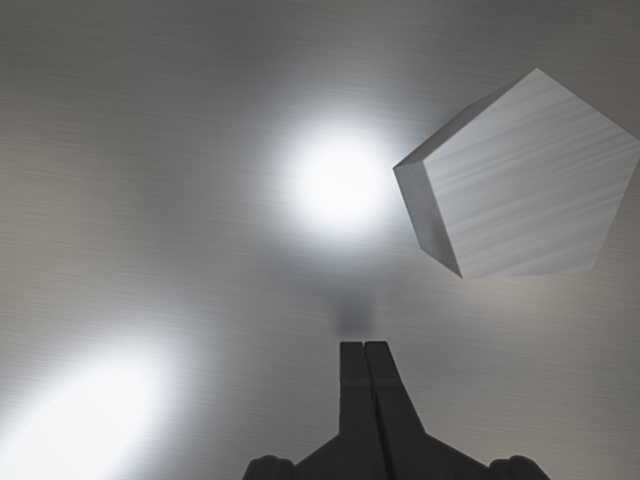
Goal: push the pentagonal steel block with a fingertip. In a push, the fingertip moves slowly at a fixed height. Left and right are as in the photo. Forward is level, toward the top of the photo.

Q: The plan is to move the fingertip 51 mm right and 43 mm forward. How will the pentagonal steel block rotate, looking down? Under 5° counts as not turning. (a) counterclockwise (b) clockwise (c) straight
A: a
